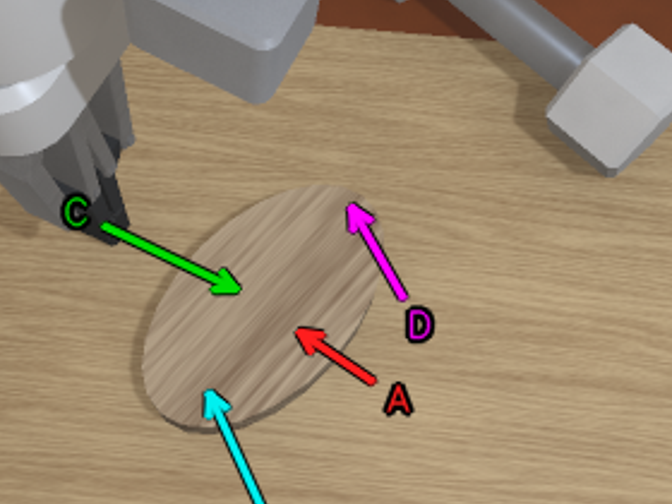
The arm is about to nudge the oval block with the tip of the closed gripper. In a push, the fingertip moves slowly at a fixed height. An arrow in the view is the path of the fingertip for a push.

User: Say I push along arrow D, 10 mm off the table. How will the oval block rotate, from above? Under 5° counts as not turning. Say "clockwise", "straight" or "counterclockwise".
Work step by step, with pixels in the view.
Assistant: The push goes from (402, 297) to (352, 208).
In the view, it goes mostly up.
The center of mass is at (267, 304).
The push's line passes right of the center of mass.
Pushing up, right of the center of mass, turns it counterclockwise.
Answer: counterclockwise
